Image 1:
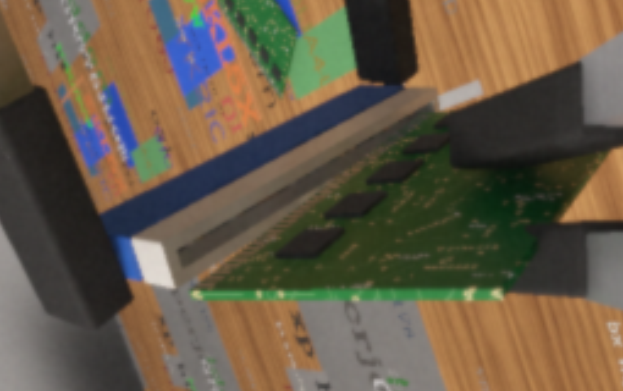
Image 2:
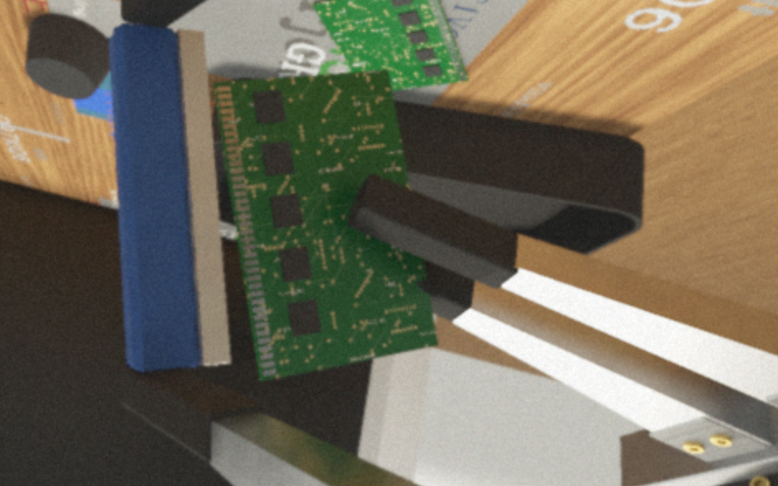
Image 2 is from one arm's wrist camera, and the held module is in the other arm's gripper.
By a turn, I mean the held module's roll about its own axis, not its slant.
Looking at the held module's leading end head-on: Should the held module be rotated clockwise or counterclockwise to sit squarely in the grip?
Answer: counterclockwise

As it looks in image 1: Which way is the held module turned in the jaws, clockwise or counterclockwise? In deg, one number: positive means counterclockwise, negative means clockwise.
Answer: 27

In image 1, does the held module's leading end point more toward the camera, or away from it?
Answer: away
